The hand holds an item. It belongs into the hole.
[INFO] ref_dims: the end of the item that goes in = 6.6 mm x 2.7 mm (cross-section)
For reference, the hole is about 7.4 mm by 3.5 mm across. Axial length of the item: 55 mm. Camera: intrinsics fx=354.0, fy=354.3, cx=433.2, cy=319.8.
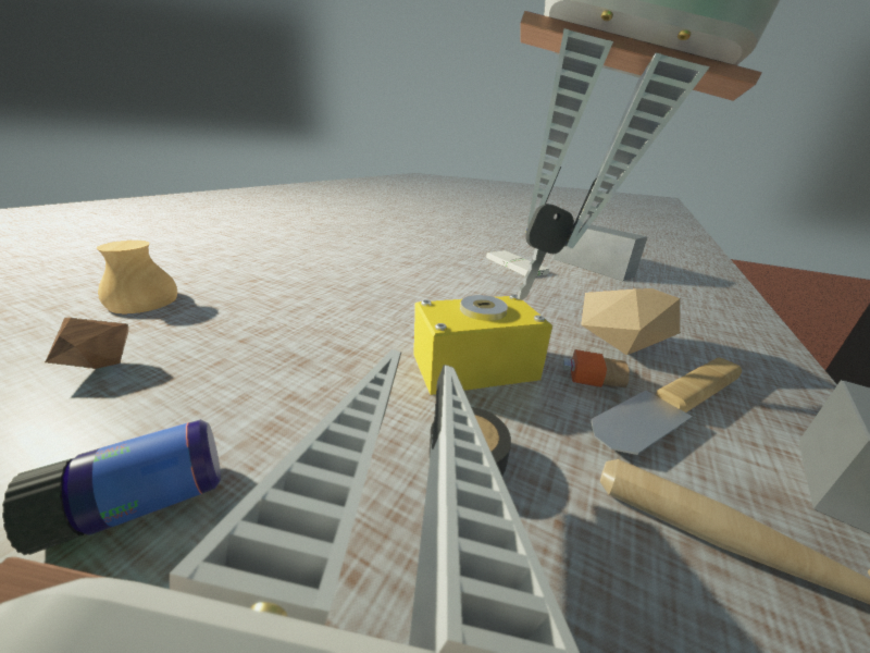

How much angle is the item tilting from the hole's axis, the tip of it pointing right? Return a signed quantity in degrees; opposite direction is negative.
-14

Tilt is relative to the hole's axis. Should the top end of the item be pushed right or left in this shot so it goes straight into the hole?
Left.

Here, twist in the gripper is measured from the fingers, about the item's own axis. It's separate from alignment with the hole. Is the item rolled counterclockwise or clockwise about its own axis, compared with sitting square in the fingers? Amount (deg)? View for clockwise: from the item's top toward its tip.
Can't tell exactly from this view: somewhere between 22° counterclockwise and 67° counterclockwise. I'd look again from closer, or from another side.

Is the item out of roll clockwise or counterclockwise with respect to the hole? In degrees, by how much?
Unclear from this view: somewhere between 20° clockwise and 24° counterclockwise. I'd look again from closer, or from another side.

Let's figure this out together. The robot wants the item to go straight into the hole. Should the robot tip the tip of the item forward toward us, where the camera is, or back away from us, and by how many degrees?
Back away from us, 15 degrees.

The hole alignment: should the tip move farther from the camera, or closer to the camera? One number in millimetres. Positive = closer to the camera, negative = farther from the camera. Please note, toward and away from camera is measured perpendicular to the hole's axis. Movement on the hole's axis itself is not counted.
12.8

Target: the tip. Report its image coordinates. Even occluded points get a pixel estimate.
(519, 299)

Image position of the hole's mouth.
(484, 304)

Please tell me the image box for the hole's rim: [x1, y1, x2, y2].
[476, 302, 491, 305]

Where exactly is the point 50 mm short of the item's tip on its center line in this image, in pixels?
(555, 215)

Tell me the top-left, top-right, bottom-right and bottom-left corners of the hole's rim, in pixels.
(476, 303), (488, 302), (491, 304), (479, 305)

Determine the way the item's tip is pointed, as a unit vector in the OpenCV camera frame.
[-0.34, 0.91, 0.25]

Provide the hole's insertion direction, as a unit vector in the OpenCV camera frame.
[-0.05, 0.89, 0.45]

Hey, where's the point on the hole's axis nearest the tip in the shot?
(484, 303)

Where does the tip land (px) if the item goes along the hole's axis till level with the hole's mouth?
(519, 300)

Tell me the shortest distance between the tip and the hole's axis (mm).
23.4 mm
